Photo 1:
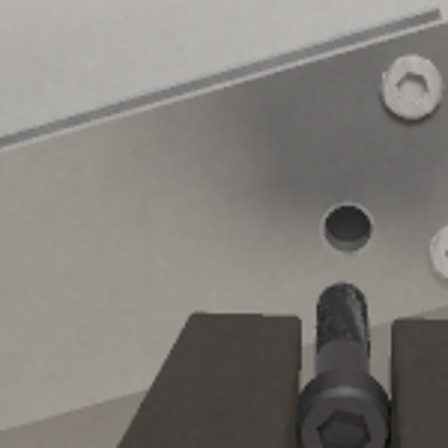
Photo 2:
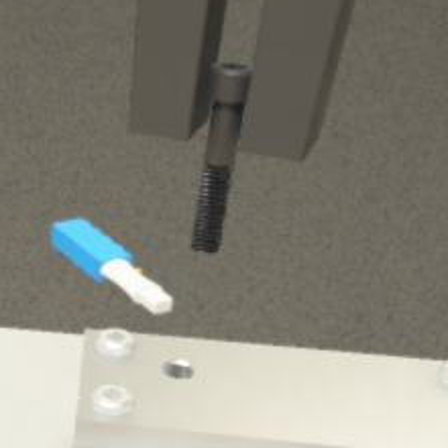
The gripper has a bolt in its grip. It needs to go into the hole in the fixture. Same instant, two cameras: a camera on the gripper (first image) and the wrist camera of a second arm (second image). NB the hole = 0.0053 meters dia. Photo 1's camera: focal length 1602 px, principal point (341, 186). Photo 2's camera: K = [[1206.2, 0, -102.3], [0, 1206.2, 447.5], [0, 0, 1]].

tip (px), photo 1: (341, 305)
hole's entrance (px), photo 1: (347, 229)
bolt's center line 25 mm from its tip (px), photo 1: (343, 413)
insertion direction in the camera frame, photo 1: [0.01, -0.19, 0.98]
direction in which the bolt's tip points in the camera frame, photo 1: [-0.01, -0.28, 0.96]
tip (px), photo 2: (204, 249)
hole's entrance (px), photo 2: (179, 369)
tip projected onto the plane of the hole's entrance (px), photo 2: (186, 362)
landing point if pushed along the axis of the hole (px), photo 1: (343, 253)

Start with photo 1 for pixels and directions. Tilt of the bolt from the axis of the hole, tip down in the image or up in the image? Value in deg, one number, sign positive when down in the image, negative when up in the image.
-5

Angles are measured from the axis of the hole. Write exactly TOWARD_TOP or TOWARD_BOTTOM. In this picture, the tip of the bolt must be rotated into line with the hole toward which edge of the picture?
TOWARD_BOTTOM

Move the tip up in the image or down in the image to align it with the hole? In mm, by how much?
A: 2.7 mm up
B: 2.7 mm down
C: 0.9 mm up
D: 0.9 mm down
A

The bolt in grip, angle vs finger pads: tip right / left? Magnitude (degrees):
left, 1 deg

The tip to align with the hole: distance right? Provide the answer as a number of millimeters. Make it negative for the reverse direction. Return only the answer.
0.4
